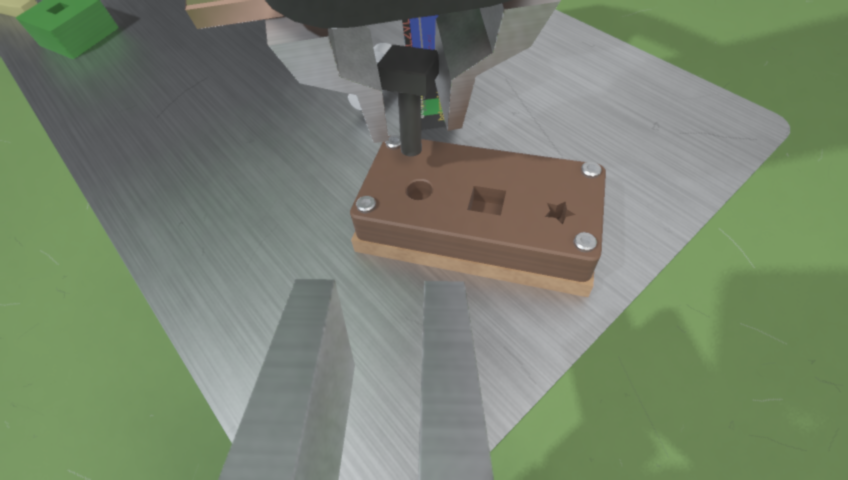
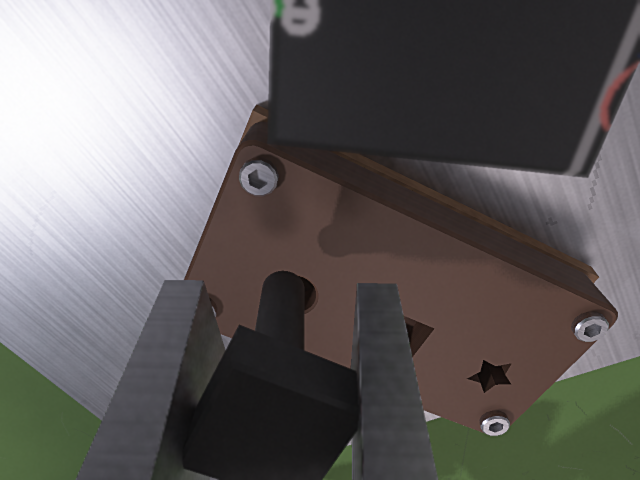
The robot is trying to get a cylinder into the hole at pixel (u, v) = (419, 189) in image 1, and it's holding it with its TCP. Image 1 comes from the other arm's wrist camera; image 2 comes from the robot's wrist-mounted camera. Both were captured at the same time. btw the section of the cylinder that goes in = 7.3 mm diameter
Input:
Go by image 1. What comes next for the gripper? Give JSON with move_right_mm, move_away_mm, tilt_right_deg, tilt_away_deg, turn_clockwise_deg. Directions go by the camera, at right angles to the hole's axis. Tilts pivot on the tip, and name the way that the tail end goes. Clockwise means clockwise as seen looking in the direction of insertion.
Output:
{"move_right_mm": 1.4, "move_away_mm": -8.9, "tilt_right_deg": -3, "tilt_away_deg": -5, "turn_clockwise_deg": 0}
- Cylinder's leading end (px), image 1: [411, 150]
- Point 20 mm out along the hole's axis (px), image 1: [415, 146]
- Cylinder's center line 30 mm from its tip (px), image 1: [408, 67]
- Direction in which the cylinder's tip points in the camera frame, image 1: [0.01, 0.67, 0.74]
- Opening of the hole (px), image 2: [293, 295]
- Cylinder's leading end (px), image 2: [283, 289]
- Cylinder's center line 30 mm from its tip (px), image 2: [272, 421]
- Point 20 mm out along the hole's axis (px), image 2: [282, 366]
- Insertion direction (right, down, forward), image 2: [0.03, -0.48, 0.88]
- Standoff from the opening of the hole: 1.07 cm
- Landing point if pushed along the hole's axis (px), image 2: [289, 257]
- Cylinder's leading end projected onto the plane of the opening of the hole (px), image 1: [413, 172]
